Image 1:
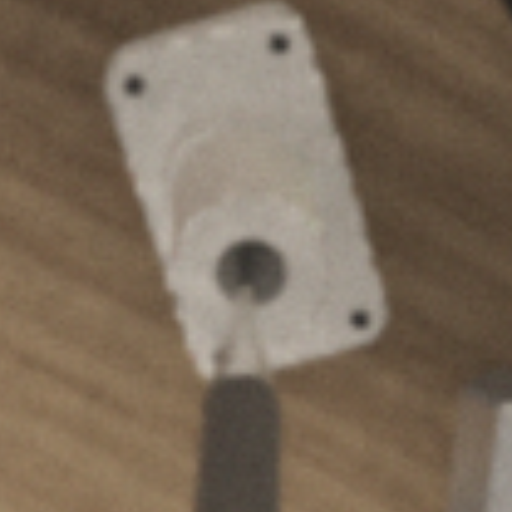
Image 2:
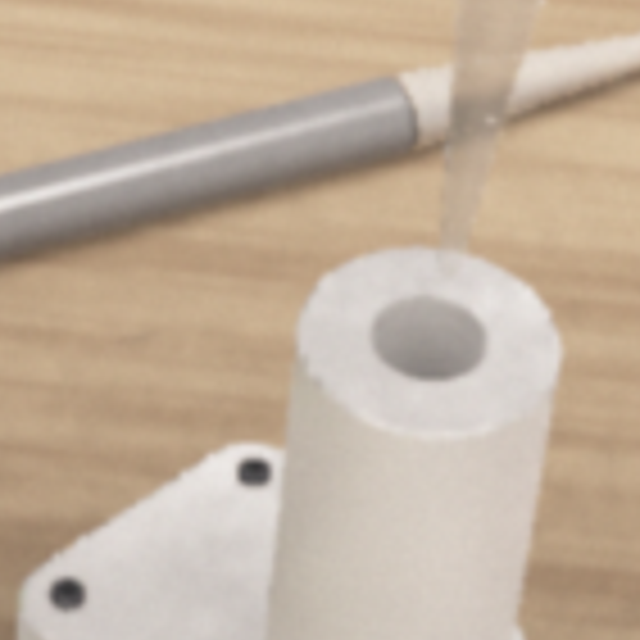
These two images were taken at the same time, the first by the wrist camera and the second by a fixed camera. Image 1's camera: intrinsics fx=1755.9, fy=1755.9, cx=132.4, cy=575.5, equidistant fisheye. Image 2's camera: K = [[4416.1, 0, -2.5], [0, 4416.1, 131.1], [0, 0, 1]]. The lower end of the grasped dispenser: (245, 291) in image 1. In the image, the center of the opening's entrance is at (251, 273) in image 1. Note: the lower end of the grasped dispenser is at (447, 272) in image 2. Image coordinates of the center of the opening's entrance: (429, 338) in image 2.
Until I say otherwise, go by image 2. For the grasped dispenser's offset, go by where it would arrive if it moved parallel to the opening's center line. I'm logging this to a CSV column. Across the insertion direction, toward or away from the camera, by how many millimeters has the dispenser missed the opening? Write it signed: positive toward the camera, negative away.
-0.9
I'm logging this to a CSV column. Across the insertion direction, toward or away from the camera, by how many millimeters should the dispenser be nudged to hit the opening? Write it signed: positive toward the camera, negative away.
0.9
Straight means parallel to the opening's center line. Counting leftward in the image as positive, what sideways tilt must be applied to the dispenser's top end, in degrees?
2°
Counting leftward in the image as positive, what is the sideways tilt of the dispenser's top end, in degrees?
-2°
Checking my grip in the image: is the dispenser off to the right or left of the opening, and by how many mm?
Right, 0.9 mm
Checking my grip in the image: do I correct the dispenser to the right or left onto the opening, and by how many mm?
Left, 0.9 mm
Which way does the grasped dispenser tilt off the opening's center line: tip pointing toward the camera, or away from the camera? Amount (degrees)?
Toward, 2 degrees
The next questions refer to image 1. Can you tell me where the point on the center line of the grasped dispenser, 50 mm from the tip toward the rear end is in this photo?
(240, 418)
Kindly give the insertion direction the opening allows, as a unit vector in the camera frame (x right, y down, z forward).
[0.03, -0.46, 0.89]
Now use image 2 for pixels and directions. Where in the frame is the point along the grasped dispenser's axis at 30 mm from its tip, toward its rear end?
(491, 34)
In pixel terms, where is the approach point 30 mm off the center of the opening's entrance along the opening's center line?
(460, 111)
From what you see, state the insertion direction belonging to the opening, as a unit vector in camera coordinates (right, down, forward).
[-0.03, 0.72, 0.69]
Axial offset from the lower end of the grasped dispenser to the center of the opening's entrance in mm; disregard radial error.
8.3 mm
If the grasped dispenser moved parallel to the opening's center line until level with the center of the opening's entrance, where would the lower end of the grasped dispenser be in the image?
(439, 332)
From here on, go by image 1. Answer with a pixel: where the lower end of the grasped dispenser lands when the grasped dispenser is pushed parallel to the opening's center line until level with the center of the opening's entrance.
(243, 275)
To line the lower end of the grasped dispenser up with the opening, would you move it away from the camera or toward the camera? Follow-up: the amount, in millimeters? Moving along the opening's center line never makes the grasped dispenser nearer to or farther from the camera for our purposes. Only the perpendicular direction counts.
Toward, 0.2 mm
